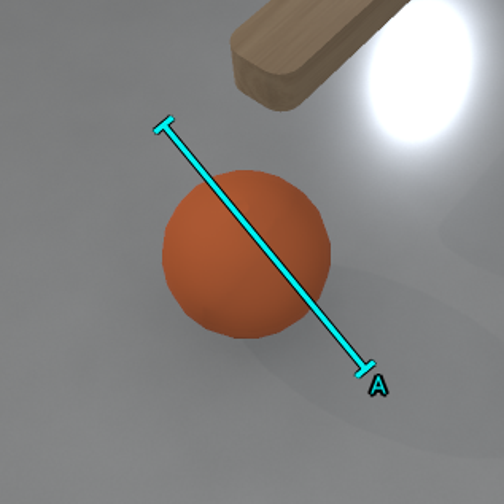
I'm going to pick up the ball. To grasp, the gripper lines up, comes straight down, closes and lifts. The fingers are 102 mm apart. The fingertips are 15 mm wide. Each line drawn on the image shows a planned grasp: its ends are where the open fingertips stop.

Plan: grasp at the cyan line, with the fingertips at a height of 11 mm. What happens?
It's held firmly, and lifts cleanly.
